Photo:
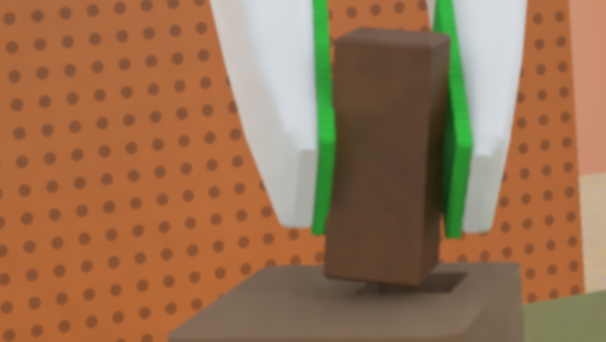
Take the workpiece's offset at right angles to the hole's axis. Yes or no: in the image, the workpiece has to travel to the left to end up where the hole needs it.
No
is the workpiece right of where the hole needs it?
no
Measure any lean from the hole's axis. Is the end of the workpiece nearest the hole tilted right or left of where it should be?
left
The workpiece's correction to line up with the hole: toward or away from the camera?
Away
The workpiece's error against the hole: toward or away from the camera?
Toward
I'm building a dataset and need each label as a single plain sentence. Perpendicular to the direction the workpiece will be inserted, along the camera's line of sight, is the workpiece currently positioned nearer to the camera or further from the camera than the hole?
It is positioned nearer to the camera.
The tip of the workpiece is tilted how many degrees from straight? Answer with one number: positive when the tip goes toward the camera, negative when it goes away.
-2°
